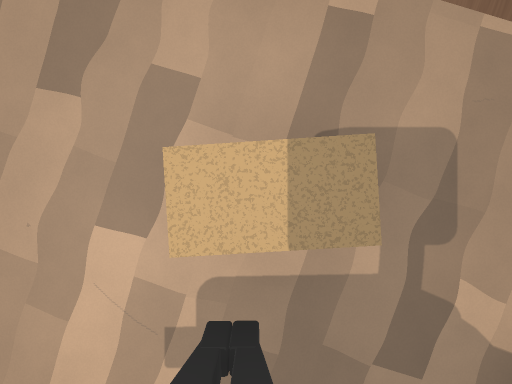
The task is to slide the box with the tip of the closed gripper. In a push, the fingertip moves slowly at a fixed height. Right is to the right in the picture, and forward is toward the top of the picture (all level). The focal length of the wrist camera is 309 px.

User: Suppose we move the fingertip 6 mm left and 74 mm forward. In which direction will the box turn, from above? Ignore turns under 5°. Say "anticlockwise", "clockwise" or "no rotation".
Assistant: clockwise

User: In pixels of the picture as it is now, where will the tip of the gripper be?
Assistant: [218, 145]
